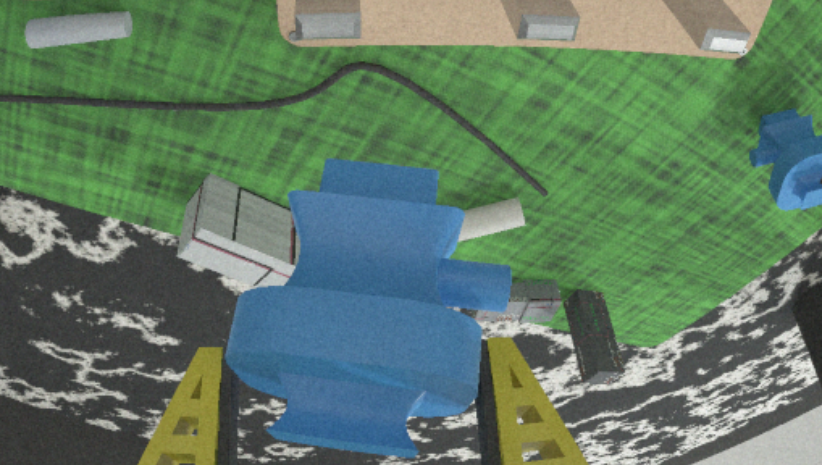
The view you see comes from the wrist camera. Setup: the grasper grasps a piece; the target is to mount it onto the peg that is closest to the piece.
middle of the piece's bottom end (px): (381, 180)
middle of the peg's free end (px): (327, 30)
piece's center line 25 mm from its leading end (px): (365, 293)
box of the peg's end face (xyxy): [301, 22, 353, 37]
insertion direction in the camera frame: [-0.03, -0.76, 0.65]
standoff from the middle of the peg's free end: 56.6 mm
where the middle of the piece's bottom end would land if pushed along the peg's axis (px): (368, 30)
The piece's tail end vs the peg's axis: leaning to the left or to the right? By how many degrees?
left, 10°
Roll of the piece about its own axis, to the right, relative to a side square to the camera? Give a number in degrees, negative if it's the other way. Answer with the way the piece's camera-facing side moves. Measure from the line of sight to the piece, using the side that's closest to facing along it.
-4
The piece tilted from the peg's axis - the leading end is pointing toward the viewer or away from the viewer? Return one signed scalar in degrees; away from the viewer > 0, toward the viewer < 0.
-11
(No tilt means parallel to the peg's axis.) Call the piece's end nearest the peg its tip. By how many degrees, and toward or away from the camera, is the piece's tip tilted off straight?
11 degrees, toward the camera.
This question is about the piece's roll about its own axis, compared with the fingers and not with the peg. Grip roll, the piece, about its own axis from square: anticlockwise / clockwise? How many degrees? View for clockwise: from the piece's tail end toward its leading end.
anticlockwise, 1°
